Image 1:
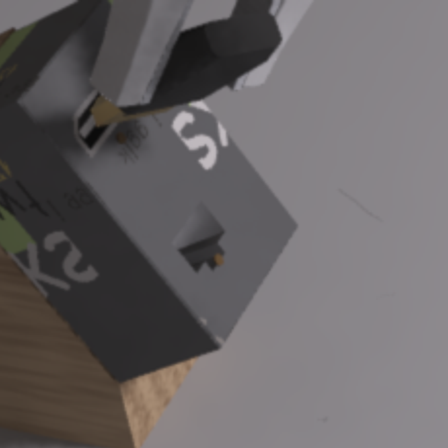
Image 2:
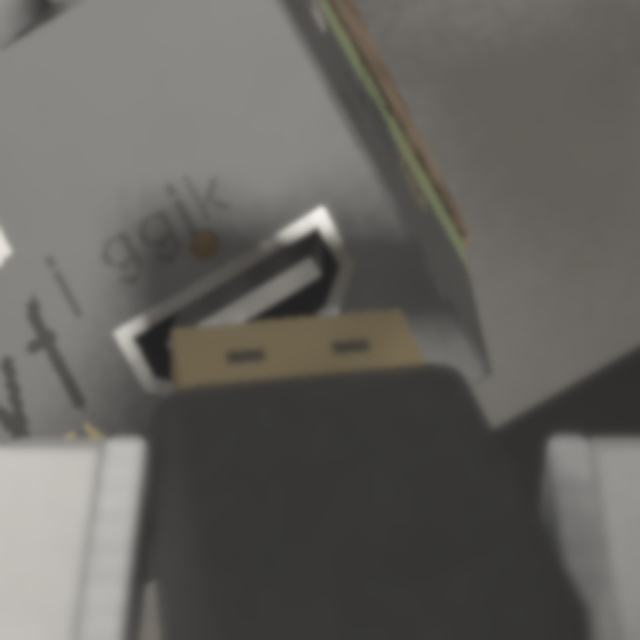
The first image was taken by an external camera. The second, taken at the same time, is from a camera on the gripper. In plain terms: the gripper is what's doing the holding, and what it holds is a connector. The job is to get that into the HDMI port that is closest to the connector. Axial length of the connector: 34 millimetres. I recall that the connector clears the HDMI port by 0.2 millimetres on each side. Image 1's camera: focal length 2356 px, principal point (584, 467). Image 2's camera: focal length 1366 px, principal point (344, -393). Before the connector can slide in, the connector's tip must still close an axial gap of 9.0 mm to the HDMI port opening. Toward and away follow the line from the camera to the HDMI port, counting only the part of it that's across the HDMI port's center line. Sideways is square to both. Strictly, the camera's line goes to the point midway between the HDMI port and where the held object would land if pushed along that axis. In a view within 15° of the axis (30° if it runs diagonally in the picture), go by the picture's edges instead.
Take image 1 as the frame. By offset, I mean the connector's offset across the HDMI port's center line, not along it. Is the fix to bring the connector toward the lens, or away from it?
Away from the lens, 3.5 mm.
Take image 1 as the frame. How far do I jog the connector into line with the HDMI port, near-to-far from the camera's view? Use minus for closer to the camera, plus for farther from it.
+3.5 mm
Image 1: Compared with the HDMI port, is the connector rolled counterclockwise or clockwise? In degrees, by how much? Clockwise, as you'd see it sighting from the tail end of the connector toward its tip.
30.0° clockwise
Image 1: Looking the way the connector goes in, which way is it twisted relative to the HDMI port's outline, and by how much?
Clockwise, 30.0°
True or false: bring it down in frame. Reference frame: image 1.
False
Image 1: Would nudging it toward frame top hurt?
No
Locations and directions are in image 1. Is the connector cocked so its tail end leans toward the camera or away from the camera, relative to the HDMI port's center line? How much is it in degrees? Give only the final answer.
10.2° toward
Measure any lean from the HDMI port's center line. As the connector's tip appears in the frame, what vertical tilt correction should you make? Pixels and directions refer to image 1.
Tip tilted up
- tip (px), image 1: (126, 106)
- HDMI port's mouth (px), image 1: (100, 113)
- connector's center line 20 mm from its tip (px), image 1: (194, 64)
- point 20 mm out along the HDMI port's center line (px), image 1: (185, 76)
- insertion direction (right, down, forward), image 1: [-0.80, 0.21, 0.57]
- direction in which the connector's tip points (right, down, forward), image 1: [-0.67, 0.22, 0.71]
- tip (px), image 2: (287, 354)
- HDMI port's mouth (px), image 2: (243, 314)
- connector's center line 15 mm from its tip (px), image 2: (331, 502)
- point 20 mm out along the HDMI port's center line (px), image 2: (215, 473)
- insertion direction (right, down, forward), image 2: [0.00, 0.09, 1.00]
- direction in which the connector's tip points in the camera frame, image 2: [-0.19, 0.04, 0.98]
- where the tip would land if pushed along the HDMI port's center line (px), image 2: (292, 294)
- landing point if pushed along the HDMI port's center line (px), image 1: (88, 123)
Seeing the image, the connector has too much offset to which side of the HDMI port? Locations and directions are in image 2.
The right
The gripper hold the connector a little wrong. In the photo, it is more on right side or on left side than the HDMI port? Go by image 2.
Right side
